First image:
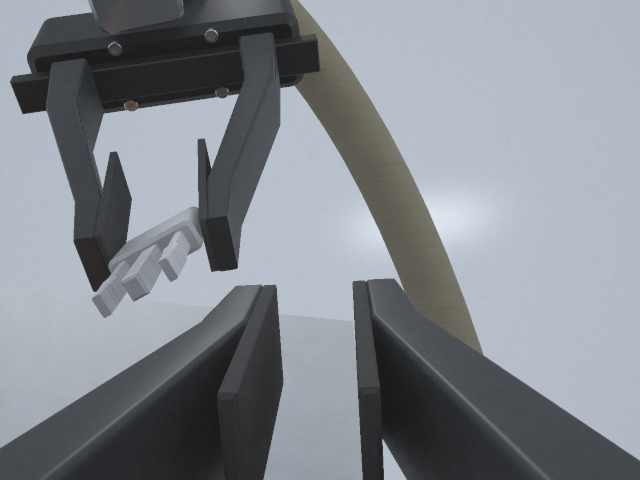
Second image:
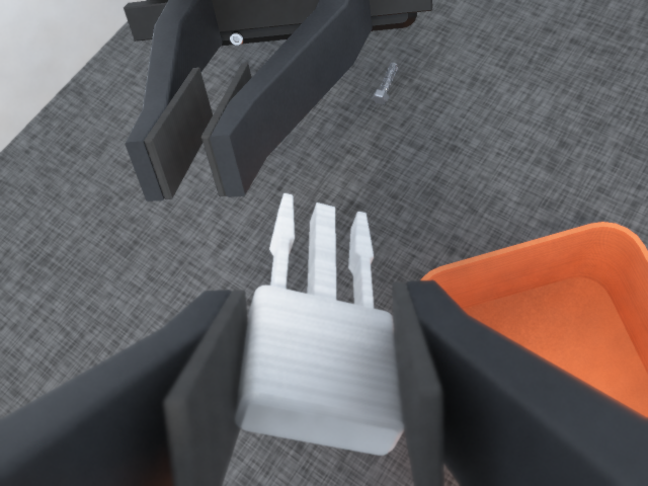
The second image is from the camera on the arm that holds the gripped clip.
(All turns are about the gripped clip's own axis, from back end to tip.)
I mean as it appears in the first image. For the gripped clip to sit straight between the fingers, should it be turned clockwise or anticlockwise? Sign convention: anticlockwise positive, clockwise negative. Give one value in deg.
-20
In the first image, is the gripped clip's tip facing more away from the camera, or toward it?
Toward
